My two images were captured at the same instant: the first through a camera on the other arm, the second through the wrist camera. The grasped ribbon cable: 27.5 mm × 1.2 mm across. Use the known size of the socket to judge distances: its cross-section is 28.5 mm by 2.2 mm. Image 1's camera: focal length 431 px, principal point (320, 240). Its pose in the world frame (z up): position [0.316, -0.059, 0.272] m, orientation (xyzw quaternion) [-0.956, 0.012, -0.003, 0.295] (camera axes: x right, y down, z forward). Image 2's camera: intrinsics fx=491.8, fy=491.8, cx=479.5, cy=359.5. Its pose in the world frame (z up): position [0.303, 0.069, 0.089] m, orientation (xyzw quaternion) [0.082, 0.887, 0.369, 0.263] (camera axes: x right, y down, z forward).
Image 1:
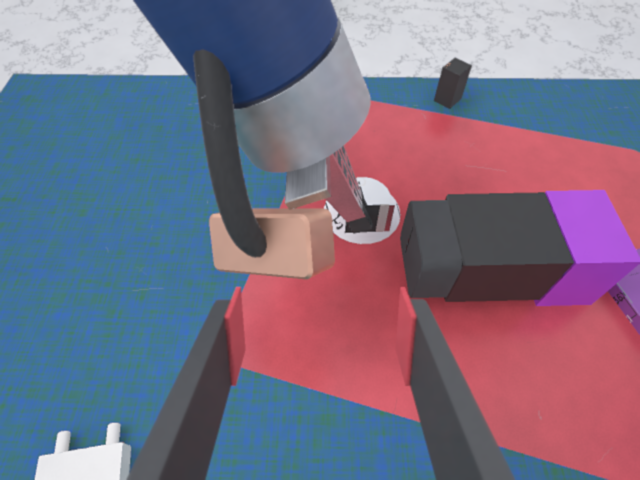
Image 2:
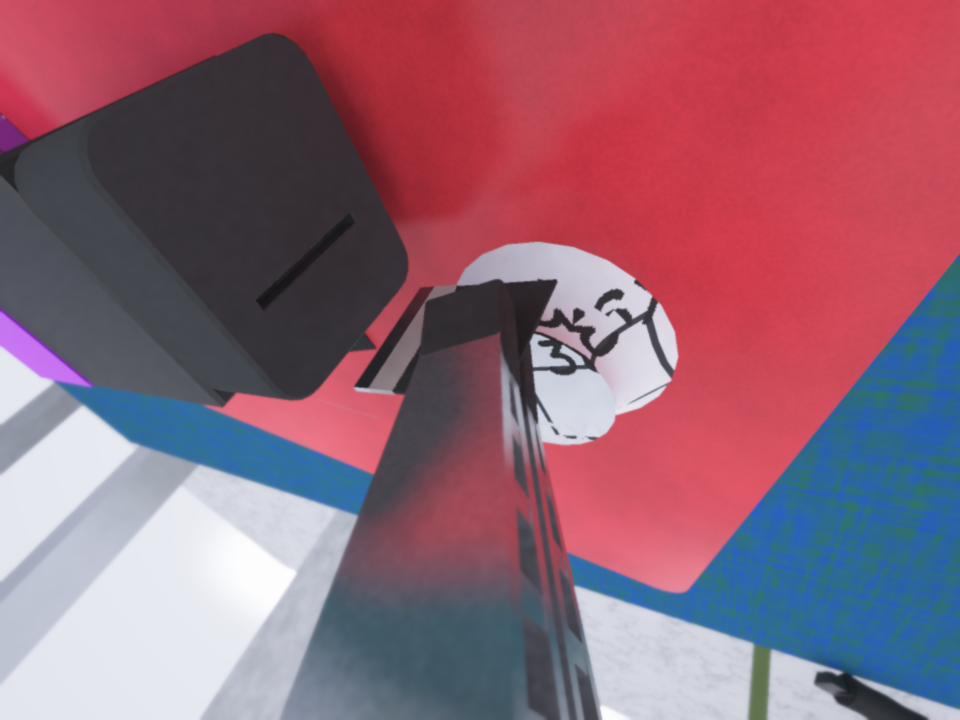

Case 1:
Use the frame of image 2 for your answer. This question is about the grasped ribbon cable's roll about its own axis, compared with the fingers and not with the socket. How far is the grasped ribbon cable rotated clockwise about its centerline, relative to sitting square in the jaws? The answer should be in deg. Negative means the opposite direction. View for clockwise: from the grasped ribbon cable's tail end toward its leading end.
0.0

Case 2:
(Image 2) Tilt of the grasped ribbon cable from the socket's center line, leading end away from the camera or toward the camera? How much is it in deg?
2.6° away

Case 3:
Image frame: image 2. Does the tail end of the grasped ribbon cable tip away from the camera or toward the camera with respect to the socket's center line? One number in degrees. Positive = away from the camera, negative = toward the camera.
-2.6

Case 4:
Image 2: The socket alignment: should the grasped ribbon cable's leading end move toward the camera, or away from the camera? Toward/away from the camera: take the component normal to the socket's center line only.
Toward

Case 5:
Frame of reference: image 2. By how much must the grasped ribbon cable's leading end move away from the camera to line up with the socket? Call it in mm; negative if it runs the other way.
-11.1

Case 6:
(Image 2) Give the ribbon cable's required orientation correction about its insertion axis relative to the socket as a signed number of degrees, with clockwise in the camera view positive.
4.8°

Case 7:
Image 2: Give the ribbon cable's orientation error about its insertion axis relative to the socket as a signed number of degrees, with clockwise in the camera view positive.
-4.8°

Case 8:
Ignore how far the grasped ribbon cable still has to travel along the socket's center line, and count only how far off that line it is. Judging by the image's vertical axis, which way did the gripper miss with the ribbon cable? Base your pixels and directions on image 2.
Down

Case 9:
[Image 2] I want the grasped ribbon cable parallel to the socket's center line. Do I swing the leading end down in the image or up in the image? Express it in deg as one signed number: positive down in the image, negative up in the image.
-1.3

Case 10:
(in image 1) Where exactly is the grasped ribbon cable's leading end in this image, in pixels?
(392, 217)

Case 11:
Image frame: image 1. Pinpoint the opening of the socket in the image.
(408, 240)

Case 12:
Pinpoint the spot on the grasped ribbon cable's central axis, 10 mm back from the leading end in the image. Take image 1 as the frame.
(377, 218)

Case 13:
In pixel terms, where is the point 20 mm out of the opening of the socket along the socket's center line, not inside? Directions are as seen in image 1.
(378, 241)

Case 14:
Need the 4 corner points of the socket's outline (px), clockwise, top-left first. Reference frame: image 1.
(412, 227), (412, 229), (405, 253), (404, 251)

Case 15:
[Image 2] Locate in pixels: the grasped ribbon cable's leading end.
(390, 335)

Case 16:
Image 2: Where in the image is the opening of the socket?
(311, 257)

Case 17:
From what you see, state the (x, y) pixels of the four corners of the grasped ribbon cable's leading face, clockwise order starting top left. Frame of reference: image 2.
(420, 287), (422, 291), (356, 390), (353, 387)

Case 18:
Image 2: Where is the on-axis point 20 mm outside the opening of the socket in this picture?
(391, 249)

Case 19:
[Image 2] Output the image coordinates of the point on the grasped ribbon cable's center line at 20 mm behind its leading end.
(471, 336)

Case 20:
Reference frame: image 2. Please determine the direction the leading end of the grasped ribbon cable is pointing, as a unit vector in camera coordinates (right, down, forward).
[-0.82, -0.03, 0.57]

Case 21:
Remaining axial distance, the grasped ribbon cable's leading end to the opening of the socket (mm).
8.8 mm

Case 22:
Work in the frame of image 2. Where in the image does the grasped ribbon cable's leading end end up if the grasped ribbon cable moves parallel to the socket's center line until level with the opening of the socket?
(359, 334)

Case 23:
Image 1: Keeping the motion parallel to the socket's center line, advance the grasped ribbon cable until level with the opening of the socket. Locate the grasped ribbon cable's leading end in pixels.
(404, 217)
